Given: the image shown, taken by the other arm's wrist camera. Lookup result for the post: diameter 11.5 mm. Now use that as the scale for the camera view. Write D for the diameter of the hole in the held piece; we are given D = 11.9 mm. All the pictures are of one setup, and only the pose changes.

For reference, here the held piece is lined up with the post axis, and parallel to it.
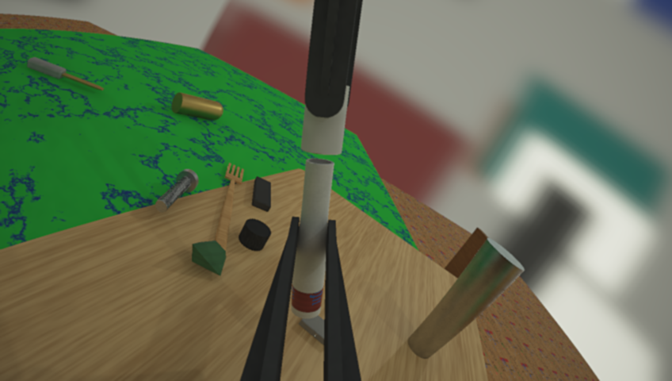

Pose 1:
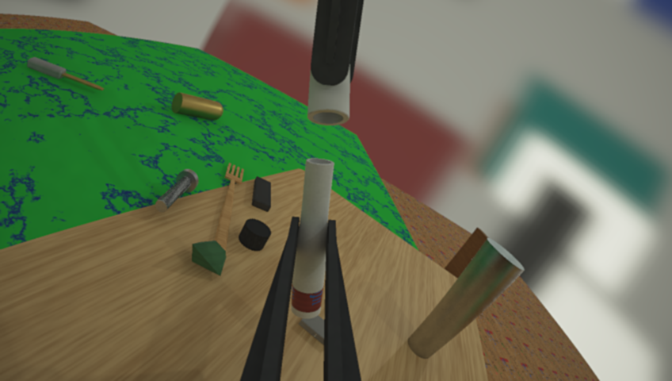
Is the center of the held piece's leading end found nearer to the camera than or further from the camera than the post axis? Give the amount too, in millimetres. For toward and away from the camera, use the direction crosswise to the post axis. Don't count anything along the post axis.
nearer, 1.2 mm
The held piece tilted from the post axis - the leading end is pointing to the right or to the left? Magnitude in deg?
right, 4°
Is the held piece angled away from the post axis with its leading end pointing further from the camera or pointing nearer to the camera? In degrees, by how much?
nearer, 26°
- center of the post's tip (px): (320, 161)
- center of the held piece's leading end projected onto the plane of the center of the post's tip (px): (323, 162)
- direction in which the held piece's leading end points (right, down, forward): [-0.03, 0.99, -0.15]

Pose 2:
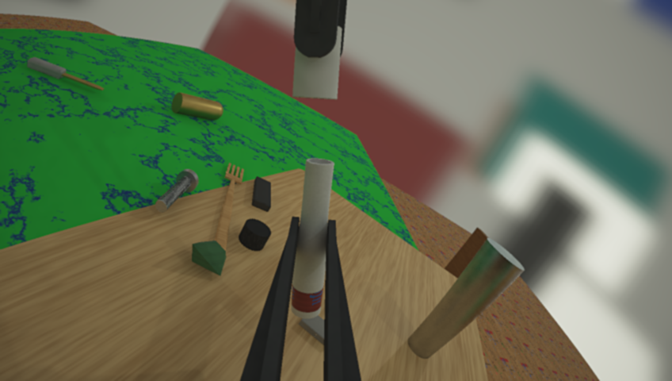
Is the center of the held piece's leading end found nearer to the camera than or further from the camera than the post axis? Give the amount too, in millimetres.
nearer, 7.0 mm
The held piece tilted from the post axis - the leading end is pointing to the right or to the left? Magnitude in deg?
right, 3°
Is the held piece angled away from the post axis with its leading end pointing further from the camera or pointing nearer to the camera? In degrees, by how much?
0°
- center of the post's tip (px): (320, 161)
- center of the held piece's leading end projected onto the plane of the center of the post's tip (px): (308, 163)
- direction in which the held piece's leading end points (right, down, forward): [-0.07, 0.95, 0.29]

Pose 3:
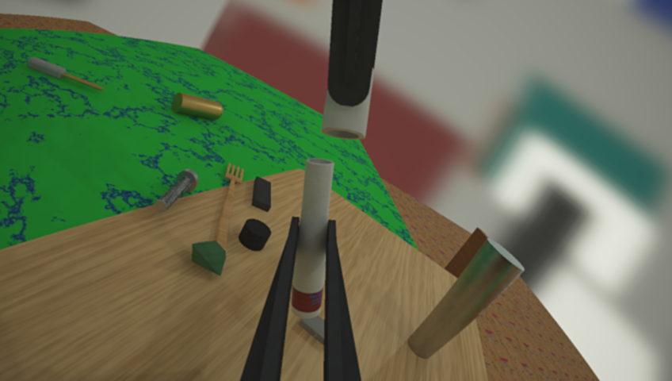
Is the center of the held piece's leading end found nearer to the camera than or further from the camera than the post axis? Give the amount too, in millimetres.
nearer, 10.0 mm
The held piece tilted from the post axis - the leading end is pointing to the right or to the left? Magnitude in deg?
left, 2°
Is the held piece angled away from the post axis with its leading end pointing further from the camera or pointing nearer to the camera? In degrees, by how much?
nearer, 18°
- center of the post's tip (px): (320, 161)
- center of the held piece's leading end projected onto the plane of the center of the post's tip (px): (338, 168)
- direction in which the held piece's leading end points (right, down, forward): [-0.15, 0.99, -0.02]
